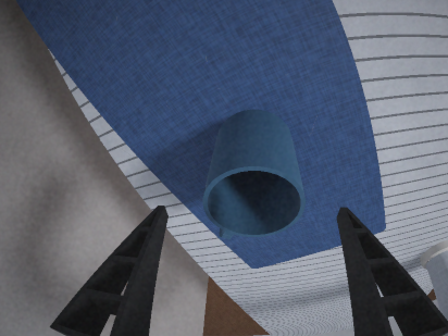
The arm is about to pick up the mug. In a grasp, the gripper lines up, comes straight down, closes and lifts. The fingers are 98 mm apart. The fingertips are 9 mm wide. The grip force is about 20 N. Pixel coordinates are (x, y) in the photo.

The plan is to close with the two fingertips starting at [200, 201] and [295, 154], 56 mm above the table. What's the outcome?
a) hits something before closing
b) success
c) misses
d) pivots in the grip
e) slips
b
